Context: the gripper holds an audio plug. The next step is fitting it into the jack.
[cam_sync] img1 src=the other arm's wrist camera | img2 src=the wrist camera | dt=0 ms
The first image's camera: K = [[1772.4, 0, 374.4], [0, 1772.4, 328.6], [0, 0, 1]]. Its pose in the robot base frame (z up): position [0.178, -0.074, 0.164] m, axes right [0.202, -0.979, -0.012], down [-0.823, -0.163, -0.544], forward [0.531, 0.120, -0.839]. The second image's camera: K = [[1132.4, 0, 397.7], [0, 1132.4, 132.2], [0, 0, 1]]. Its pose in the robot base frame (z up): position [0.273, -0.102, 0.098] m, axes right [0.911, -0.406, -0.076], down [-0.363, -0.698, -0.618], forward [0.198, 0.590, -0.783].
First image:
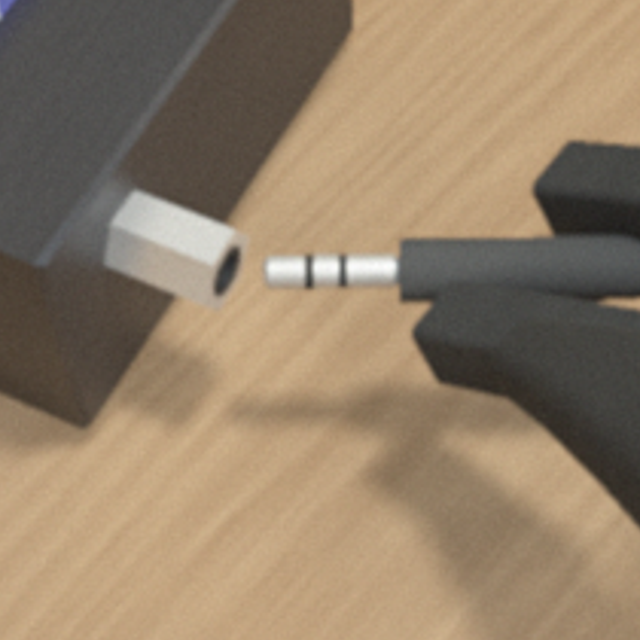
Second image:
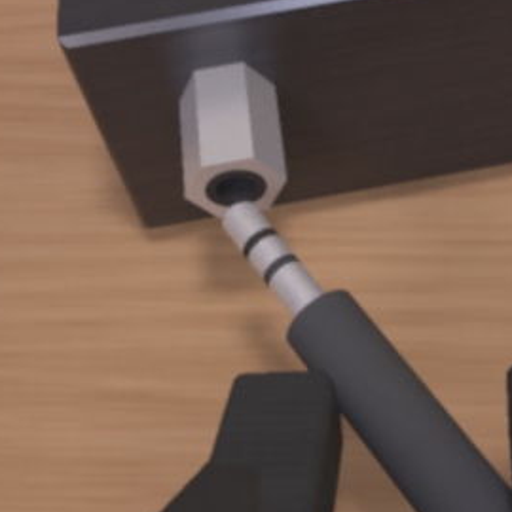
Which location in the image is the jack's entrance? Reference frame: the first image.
(227, 271)
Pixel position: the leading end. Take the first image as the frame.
(264, 272)
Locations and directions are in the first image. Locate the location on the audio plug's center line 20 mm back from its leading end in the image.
(457, 270)
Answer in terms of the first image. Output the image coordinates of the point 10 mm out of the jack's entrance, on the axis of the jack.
(311, 305)
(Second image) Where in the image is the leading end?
(235, 212)
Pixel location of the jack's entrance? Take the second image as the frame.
(236, 188)
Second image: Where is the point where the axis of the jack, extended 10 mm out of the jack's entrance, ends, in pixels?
(244, 276)
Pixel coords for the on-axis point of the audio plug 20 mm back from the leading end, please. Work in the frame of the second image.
(359, 369)
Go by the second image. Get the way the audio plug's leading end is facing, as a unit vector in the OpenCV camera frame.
[-0.59, -0.61, 0.54]
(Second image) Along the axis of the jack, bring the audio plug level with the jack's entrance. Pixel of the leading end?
(232, 173)
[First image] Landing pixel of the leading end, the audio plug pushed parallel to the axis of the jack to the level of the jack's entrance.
(225, 256)
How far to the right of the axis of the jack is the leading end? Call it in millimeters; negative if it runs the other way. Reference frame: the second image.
-0.2
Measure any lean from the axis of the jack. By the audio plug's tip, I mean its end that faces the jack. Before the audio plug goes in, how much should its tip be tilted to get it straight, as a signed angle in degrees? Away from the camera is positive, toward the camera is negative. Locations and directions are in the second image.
-4°
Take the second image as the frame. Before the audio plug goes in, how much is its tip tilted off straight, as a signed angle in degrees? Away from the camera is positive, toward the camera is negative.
+4°
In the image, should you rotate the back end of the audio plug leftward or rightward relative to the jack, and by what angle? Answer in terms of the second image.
Leftward, 26°
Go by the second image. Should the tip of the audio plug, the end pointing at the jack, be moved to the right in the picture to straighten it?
Yes
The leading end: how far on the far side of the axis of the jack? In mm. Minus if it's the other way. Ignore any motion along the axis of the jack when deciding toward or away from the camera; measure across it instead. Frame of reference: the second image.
-2.4
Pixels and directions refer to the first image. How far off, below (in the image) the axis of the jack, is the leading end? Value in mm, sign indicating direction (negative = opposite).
-1.3
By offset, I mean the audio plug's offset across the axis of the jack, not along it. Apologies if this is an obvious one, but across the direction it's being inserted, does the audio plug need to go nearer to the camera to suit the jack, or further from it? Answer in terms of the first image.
further
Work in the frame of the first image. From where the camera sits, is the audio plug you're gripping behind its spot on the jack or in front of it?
In front
